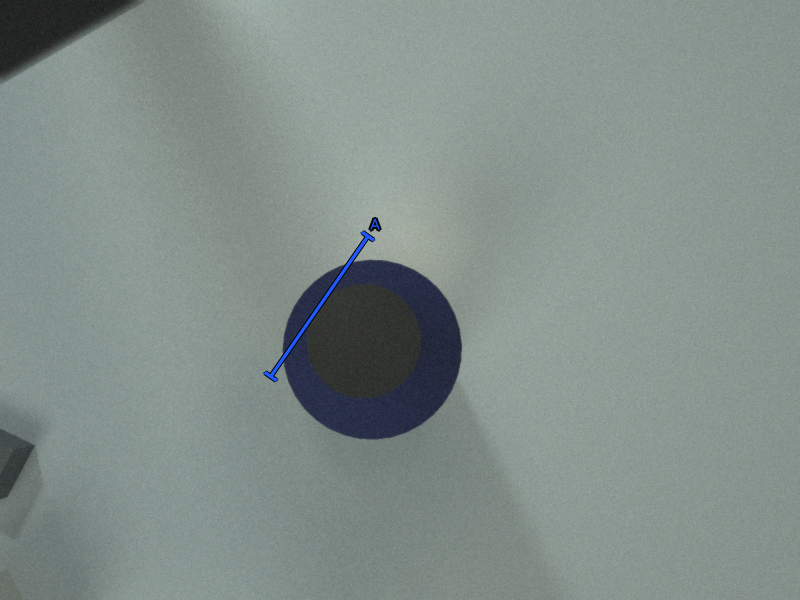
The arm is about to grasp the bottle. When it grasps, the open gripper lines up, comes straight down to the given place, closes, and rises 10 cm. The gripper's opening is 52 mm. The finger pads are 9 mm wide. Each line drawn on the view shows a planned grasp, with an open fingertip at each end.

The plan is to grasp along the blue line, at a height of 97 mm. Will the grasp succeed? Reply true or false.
false
